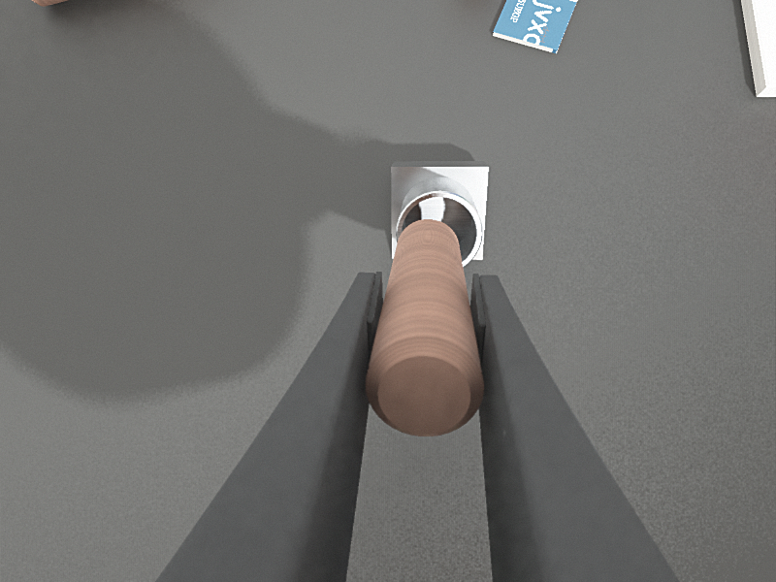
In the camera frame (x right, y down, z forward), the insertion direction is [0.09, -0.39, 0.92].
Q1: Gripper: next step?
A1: Move the grasped part 3.1 mm right and 3.2 mm towards the camera. Then guide it straight in.

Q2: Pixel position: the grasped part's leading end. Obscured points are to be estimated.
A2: (427, 247)

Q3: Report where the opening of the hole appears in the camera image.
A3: (438, 234)

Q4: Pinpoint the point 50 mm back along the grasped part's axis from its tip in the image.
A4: (425, 328)

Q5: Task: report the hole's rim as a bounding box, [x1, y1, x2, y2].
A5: [401, 197, 477, 270]

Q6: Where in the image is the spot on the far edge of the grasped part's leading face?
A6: (428, 270)

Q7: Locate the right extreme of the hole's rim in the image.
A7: (477, 233)

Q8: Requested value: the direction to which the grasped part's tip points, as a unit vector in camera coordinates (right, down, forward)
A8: [0.09, -0.39, 0.92]

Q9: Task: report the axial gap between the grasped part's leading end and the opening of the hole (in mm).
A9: 1.4 mm

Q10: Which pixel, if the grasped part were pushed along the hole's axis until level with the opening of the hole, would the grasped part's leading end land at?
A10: (427, 246)

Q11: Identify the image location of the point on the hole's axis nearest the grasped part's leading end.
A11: (439, 236)

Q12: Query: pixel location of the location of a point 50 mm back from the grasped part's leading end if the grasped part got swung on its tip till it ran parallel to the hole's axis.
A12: (425, 328)

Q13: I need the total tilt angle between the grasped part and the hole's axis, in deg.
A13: 0.0 degrees
